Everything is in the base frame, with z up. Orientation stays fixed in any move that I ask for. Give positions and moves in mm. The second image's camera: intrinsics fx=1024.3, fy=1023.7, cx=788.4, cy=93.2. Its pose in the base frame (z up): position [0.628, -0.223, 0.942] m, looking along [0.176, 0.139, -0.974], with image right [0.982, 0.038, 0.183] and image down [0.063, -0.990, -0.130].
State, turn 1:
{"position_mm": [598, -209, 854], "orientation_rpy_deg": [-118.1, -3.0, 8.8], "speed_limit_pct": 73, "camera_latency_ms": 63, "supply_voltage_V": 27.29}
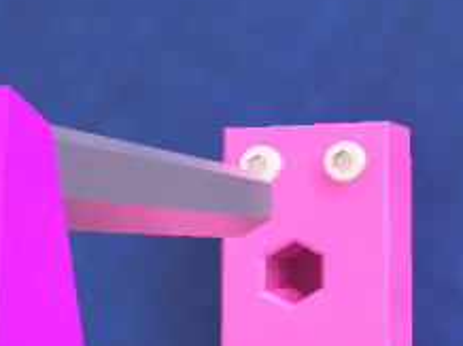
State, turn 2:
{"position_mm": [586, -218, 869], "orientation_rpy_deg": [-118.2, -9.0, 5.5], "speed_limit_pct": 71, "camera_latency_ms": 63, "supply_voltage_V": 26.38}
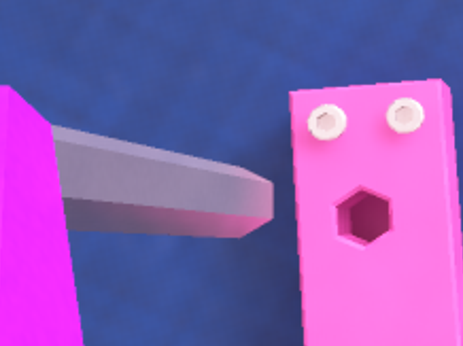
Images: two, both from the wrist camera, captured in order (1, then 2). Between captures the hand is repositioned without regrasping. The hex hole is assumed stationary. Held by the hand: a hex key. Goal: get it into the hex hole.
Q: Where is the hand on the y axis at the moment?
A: -218
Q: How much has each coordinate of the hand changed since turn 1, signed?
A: [-12, -9, 15]
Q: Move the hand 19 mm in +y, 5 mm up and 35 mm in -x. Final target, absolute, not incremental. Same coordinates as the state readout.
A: [551, -199, 874]
